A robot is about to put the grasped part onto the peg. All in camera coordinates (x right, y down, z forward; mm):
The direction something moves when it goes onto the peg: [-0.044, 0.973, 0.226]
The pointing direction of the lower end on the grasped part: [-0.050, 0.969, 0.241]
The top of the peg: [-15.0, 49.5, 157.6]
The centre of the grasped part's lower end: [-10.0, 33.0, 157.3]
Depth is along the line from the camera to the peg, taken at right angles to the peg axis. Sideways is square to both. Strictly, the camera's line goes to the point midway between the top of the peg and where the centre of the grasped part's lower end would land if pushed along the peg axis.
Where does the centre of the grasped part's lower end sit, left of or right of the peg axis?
Right

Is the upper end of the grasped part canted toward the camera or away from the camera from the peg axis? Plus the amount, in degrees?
Toward, 0.9°

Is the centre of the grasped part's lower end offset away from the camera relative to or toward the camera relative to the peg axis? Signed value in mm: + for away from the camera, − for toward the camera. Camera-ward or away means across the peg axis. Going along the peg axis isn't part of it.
3.2
